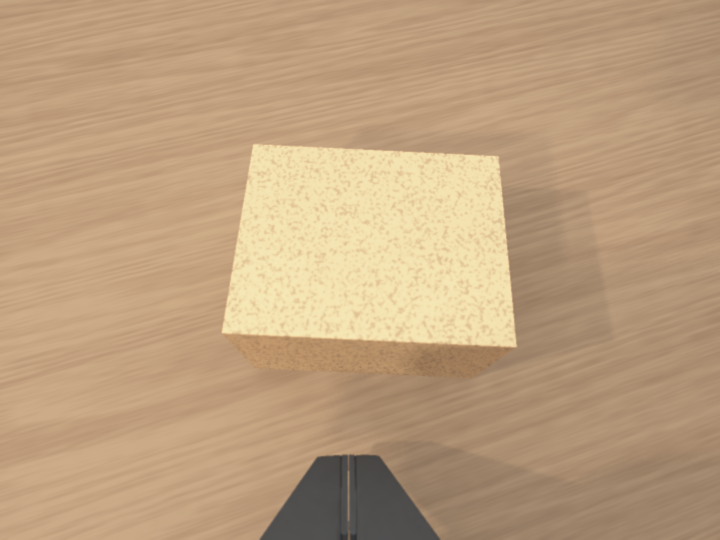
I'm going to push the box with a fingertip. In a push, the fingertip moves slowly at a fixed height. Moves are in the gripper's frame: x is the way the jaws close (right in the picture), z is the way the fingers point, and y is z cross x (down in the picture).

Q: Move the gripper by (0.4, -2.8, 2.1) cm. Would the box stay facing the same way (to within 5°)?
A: Yes.

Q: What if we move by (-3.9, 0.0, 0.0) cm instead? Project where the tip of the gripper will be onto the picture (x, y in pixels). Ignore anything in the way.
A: (194, 463)

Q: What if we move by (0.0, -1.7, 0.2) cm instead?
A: (347, 395)
